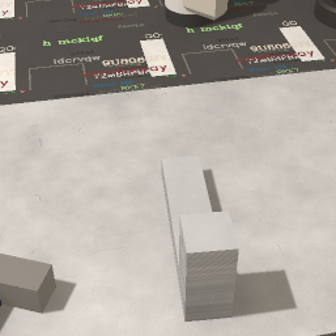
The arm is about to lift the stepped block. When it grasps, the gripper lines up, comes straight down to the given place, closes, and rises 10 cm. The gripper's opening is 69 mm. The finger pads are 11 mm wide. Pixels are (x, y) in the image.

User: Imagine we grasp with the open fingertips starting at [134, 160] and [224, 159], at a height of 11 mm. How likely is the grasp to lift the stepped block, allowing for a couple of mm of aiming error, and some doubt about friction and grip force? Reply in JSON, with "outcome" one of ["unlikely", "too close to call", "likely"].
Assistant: {"outcome": "too close to call"}
